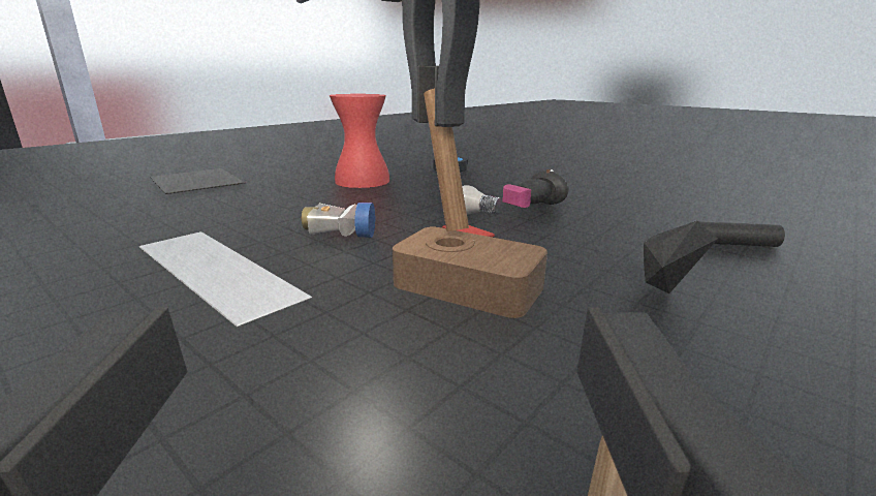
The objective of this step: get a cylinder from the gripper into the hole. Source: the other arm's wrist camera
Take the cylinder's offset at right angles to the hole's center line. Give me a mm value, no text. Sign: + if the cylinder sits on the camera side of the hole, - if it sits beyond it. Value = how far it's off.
-8.9

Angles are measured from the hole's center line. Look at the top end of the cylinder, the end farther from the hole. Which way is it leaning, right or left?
Left

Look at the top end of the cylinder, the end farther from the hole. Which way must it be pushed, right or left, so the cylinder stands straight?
Right

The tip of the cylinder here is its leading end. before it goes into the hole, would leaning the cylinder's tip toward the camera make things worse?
yes

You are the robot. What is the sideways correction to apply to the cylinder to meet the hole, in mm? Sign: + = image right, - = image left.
-4.3 mm

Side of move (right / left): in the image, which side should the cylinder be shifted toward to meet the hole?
Left
